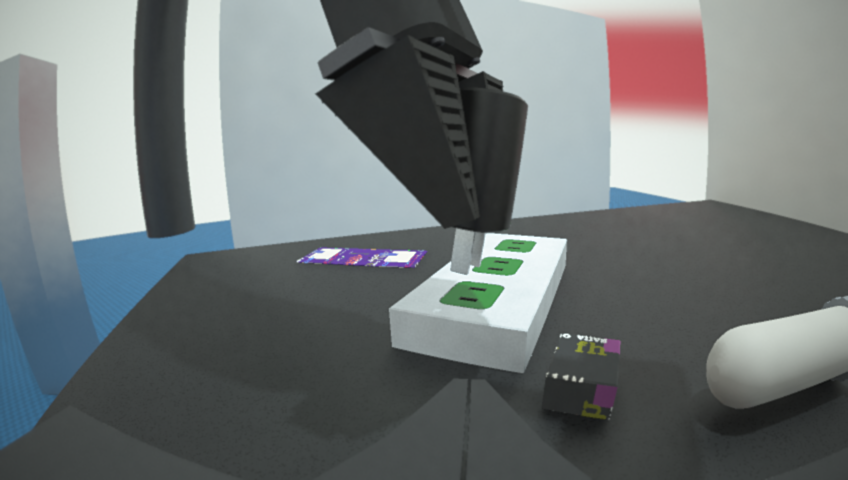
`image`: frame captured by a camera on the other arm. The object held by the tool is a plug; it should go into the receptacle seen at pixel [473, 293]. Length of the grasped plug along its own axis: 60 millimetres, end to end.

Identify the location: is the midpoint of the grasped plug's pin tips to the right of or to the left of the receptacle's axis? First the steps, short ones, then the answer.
Tip at (465, 269), receptacle at (473, 293)
Gap along the axis ≈ 23.8 mm
Pushed straight in, it lands at (465, 329)
Its miss has a component of 7.1 px to the left
Scale that way ≈ 2.43 px/mm
Offset = 7.1 / 2.43 = 2.9 mm
Answer: left

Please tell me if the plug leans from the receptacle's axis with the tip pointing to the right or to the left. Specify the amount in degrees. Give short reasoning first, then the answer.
Tip at (465, 269)
50 mm back along its center line: (487, 124)
If it were straight, that would be at (462, 122)
The difference has a component of 25.0 px to the right
At about 3.04 px/mm, that's 25.0 / 3.04 = 8.2 mm
Its tail end leans asin(8.2 / 50) = 9° that way, so its tip points to the left
Answer: left, 9°

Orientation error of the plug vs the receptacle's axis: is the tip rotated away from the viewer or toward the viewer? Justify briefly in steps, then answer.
If it were straight, the plug would be seen about 71° from end-on
It's seen about 74° from end-on
Its tail end leans 74 - 71 = 3° away from the viewer, so its tip points toward the viewer
Answer: toward

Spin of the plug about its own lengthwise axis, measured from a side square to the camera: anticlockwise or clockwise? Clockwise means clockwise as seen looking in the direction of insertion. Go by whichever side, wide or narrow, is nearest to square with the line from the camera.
clockwise

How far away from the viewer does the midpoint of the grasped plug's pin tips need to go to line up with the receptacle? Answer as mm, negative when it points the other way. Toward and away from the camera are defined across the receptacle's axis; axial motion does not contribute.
34.2

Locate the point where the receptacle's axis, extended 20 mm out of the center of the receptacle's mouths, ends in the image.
(473, 251)

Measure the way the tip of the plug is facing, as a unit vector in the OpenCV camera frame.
[-0.13, 0.97, 0.22]
